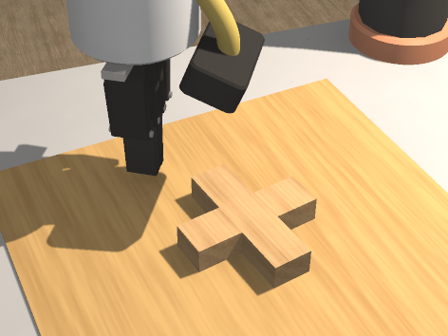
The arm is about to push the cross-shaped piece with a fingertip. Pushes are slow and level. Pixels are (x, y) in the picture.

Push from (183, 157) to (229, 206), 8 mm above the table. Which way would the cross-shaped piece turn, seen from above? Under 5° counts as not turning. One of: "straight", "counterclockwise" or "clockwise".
straight
